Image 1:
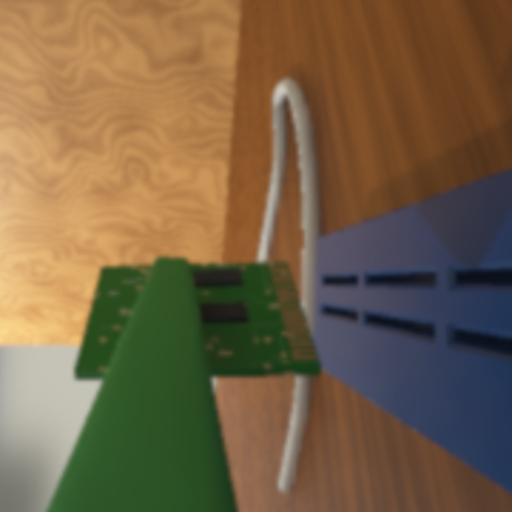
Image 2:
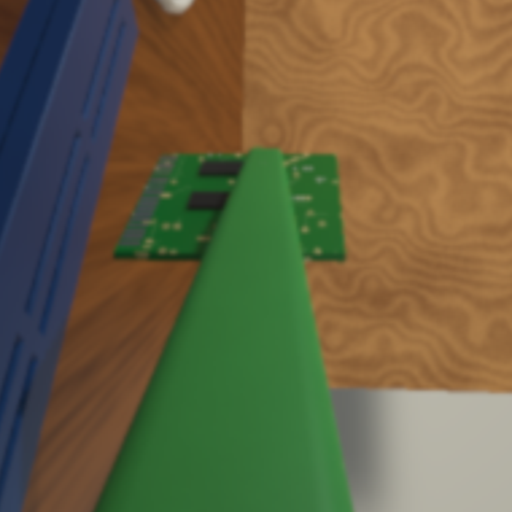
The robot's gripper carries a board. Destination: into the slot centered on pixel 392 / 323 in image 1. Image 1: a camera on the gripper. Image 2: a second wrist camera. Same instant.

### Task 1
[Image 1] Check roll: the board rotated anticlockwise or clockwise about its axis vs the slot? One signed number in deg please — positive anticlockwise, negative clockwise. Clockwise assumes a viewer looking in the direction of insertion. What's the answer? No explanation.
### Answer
-25.9

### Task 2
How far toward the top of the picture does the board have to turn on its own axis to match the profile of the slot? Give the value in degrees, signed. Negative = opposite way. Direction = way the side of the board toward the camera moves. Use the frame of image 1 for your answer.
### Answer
25.9

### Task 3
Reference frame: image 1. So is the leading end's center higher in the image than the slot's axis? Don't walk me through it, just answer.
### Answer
Yes

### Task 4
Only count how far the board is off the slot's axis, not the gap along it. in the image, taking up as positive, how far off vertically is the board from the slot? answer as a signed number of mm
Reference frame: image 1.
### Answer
+2 mm

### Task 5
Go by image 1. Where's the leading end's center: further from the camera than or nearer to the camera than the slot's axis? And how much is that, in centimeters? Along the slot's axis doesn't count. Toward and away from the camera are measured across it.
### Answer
Further, 0.5 cm

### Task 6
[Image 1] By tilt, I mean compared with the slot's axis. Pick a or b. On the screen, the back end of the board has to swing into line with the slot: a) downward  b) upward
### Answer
b

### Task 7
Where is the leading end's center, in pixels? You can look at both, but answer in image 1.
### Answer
x=302, y=310

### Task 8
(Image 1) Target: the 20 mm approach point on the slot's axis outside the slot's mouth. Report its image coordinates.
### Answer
x=275, y=321

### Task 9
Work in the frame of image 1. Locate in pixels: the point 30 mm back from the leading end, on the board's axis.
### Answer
x=133, y=314

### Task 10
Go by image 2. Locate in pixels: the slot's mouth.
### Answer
x=56, y=213

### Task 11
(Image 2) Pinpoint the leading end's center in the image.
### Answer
x=140, y=200

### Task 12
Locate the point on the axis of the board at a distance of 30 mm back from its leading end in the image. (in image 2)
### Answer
x=297, y=200

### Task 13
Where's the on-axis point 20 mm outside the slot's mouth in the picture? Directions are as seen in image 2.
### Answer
x=163, y=216

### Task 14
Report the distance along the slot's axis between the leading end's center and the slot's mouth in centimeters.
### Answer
1.5 cm

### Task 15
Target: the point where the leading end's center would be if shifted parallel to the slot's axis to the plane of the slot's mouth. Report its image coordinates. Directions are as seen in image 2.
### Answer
x=64, y=198

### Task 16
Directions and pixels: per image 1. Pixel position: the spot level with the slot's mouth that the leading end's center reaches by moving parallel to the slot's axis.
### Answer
x=385, y=312
